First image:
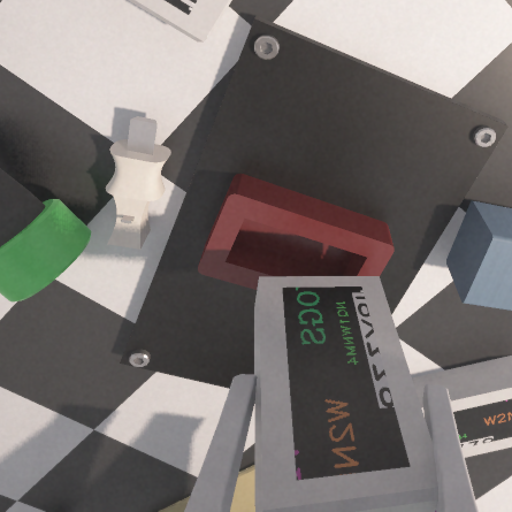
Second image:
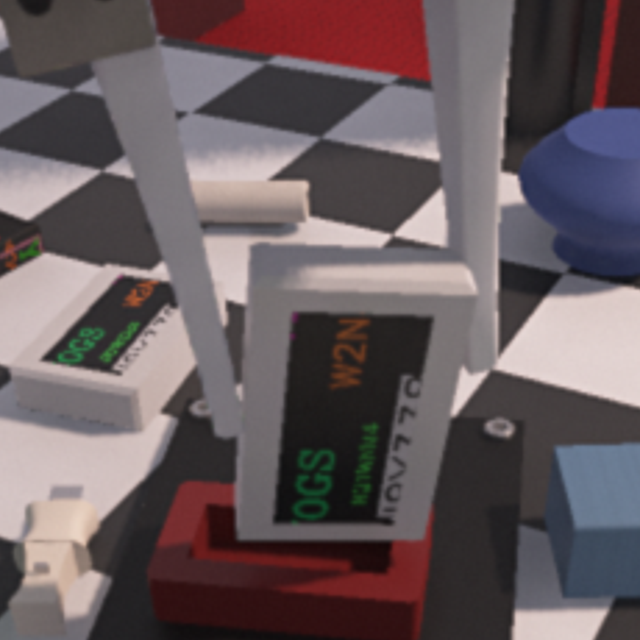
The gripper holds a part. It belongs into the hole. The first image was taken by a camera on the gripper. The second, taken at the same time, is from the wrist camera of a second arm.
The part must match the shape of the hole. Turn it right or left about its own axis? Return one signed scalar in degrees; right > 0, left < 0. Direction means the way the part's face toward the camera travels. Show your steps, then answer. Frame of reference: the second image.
Across its tip, its midline runs from [243, 522] to [410, 523]
Matched to the hole, that would run from [245, 507] to [410, 537]
So it's rolled about 14° right
=> -14
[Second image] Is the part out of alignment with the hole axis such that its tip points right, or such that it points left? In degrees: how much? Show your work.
Tip at [327, 522]
50 mm back along its center line: [361, 279]
If it were straight, that would be at [319, 271]
The difference has a component of 40.6 px right
At about 6.62 px/mm, that's 40.6 / 6.62 = 6.1 mm
Its back end leans asin(6.1 / 50) = 7° that way, so its tip points left
=> left, 7°
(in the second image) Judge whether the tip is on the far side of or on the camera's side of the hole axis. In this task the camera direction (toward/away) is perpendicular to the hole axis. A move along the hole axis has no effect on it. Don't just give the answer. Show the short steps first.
The second image: tip at [327, 522], hole at [293, 537]
The first image: tip at [316, 288], hole at [297, 259]
Let g be the gap along the axis, d the offset away from the second image's camera, and s the offset to the right in the second image
s ≈ 6.4 mm
In the second image it looks 2.4 mm out along the axis: 0.75 g + 0.66 d - 0.01 s = 2.4
In the first image it looks 7.6 mm out along the axis: 0.65 g - 0.75 d + 0.13 s = 7.6
Solving: g = 6.4 mm, d = -3.5 mm
=> camera's side
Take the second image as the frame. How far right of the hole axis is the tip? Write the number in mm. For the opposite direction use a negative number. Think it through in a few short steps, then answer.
Tip at [327, 522], hole at [293, 537]
Gap along the axis ≈ 6.4 mm
Pushed straight in, it lands at [328, 548]
Its miss has a component of 34.4 px right
Scale that way ≈ 5.35 px/mm
Offset = 34.4 / 5.35 = 6.4 mm
=> 6.4
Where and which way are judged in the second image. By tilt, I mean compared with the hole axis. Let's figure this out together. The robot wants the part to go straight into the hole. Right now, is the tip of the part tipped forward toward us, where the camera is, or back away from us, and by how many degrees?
Back away from us, 3 degrees.
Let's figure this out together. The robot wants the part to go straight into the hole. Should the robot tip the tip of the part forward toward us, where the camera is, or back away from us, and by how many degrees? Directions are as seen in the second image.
Forward toward us, 3 degrees.
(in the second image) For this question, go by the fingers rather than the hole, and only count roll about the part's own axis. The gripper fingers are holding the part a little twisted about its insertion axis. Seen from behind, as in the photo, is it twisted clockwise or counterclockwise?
Clockwise
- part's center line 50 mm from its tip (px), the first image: [351, 505]
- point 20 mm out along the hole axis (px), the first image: [295, 315]
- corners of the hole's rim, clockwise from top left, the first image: [244, 218], [367, 257], [344, 297], [225, 262]
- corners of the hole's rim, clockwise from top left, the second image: [206, 503], [397, 518], [387, 575], [186, 557]
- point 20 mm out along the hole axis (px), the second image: [288, 452]
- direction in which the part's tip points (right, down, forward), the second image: [-0.09, 0.68, 0.72]
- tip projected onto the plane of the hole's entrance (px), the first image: [316, 272]
